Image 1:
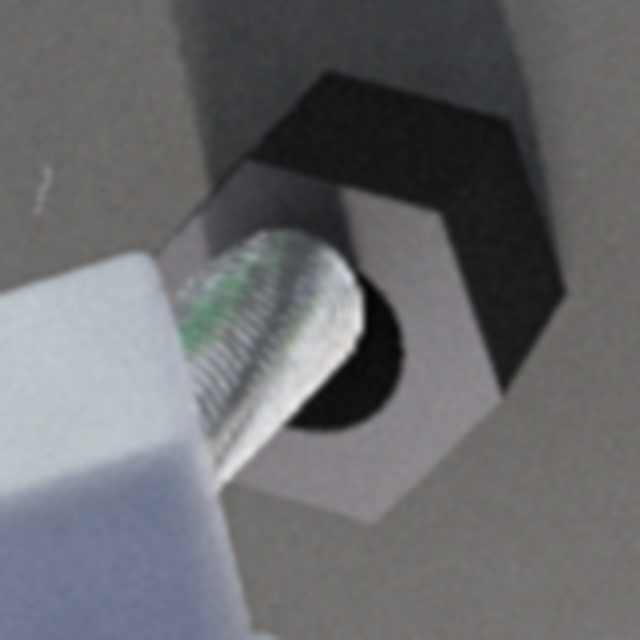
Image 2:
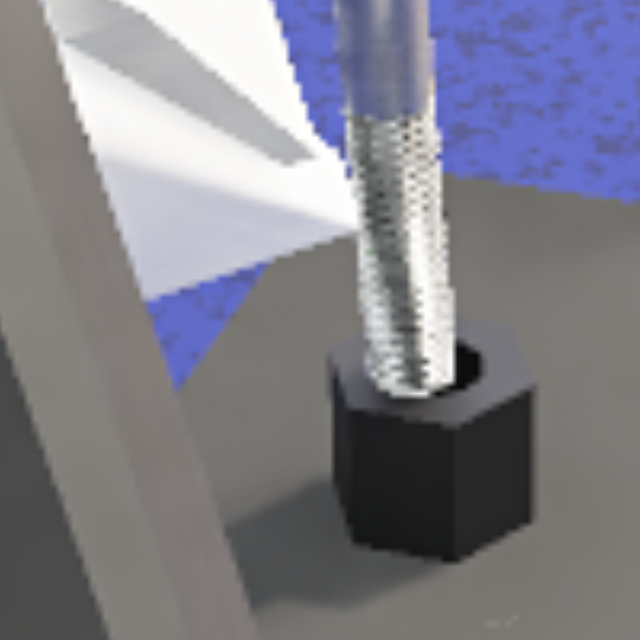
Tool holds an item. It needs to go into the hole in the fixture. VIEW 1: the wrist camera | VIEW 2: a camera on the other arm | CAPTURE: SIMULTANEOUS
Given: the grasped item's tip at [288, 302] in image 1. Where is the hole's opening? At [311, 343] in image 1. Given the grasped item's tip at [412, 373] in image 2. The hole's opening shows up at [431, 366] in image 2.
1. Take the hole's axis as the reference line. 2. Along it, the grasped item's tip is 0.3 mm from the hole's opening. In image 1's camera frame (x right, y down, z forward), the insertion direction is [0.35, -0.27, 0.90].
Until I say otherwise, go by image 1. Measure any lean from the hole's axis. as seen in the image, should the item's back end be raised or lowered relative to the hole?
it should be lowered.
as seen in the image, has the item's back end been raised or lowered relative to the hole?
it's been raised.
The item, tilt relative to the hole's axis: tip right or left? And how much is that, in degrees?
right, 1°
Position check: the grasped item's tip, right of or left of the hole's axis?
left
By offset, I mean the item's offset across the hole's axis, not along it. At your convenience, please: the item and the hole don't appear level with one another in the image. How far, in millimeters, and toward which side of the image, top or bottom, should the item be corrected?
Toward the bottom, 2 mm
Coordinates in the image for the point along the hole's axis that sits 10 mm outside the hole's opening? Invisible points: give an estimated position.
[236, 441]
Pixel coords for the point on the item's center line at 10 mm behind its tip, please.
[207, 378]
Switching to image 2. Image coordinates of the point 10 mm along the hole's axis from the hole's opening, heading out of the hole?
[430, 239]
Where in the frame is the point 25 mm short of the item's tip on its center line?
[384, 46]
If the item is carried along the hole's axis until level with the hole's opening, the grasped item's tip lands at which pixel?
[413, 377]
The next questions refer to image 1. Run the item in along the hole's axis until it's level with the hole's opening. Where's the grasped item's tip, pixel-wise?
[290, 298]
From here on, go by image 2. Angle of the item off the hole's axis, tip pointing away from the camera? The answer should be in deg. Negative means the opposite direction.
3
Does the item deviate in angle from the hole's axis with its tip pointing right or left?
right
